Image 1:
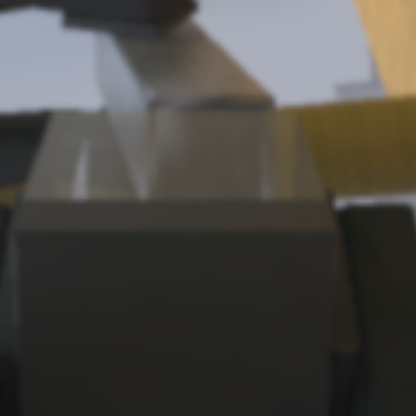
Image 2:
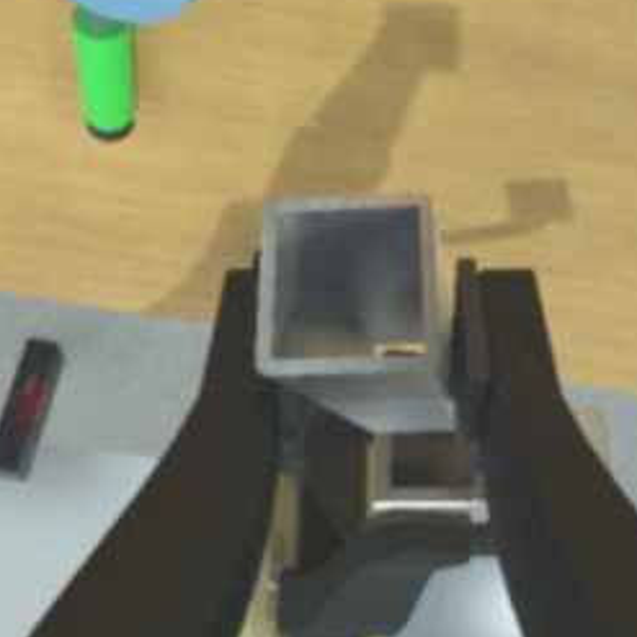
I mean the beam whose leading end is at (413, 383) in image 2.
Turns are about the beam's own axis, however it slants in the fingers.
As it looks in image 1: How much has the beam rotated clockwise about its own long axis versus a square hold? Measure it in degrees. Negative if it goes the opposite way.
+1
